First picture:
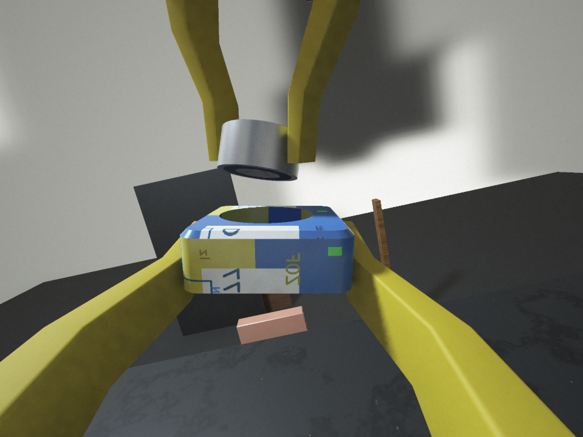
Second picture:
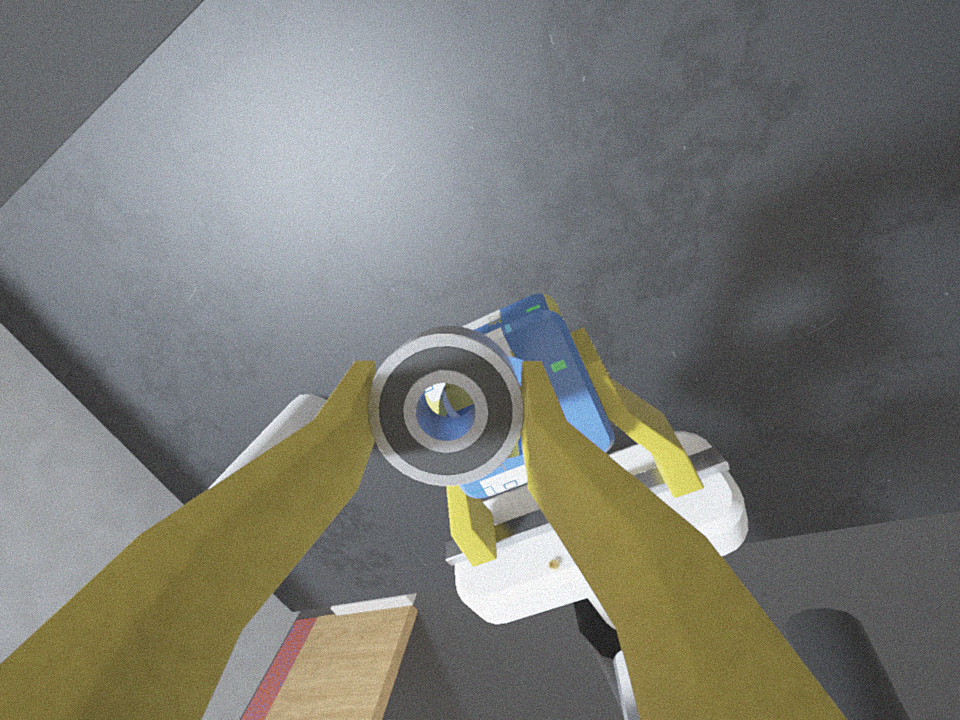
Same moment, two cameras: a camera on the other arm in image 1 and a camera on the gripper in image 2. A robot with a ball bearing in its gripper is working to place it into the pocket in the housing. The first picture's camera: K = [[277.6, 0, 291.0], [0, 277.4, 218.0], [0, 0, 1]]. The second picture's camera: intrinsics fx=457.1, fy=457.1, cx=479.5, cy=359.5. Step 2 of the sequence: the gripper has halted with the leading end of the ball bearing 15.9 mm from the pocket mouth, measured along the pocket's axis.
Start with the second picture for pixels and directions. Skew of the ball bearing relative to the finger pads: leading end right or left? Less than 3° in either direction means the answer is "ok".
ok

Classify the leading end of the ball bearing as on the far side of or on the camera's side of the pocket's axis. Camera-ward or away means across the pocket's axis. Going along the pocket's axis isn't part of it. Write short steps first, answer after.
The second picture: leading end at (451,392), pocket at (497,410)
The first picture: leading end at (257,173), pocket at (266,213)
Let g be the gap along the axis, d the offset away from the second picture's camera, and s the offset to the right in the second picture
s ≈ -14.3 mm
In the second picture it looks -5.1 mm out along the axis: 0.5 g + 0.86 d + 0.08 s = -5.1
In the first picture it looks 19.1 mm out along the axis: 0.98 g - 0.14 d - 0.1 s = 19.1
Solving: g = 16.0 mm, d = -13.9 mm
Final answer: camera's side

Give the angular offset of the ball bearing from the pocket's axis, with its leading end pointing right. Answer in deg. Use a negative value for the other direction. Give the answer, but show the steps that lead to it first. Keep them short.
Leading end at (451,392)
10 mm back along its center line: (448,402)
If it were straight, that would be at (447,410)
The difference has a component of 0.1 px right
At about 3.85 px/mm, that's 0.1 / 3.85 = 0.0 mm
Its rear end leans asin(0.0 / 10) = 0° that way
Final answer: 0

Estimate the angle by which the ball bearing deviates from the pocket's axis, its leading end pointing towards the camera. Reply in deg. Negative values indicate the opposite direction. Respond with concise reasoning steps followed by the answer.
If it were straight, the ball bearing would be seen about 28° from end-on
It's seen about 15° from end-on
Its rear end leans 28 - 15 = 13° towards the camera, so its leading end points away from the camera
Final answer: -13
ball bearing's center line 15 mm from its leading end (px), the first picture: (261,142)
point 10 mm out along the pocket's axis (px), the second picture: (497,426)
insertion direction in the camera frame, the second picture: [0.02, -0.40, 0.91]
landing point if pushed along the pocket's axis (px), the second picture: (455,369)
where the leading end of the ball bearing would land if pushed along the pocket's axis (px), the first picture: (258,206)

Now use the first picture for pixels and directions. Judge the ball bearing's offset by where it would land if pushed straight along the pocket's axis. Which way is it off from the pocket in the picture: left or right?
Left

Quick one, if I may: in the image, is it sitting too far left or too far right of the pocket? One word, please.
left
